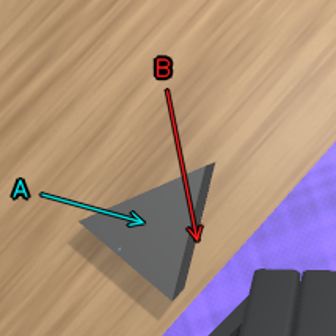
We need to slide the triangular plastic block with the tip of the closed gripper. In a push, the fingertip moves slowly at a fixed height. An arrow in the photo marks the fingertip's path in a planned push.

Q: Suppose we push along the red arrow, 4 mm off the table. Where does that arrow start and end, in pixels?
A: From (167, 90) to (197, 239)

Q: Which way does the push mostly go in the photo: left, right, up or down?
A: down

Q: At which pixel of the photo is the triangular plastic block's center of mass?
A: (158, 225)

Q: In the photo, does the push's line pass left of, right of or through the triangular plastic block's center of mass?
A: Right of it

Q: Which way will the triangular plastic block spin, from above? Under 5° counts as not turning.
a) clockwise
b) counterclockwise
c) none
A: a
